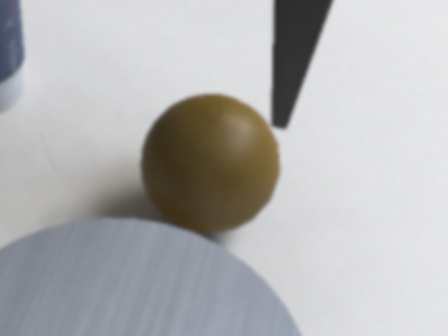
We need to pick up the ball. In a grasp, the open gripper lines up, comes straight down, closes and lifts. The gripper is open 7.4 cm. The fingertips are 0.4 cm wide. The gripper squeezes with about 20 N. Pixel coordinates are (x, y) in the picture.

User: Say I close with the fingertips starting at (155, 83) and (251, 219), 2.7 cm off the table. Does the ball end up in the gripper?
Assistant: Yes
